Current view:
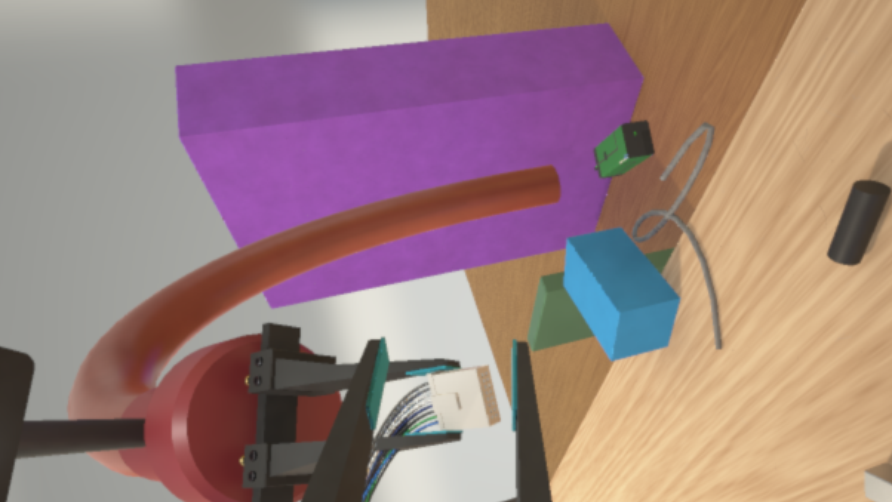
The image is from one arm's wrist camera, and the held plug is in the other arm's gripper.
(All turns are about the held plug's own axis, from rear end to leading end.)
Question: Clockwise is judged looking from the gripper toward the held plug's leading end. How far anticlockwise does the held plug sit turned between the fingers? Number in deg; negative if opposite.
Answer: -18

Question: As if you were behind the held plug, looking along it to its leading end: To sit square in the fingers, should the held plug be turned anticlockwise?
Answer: yes

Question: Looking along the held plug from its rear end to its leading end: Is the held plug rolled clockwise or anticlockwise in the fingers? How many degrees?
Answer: 18° clockwise

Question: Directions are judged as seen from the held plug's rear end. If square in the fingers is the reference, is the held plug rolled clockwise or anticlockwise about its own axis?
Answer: clockwise
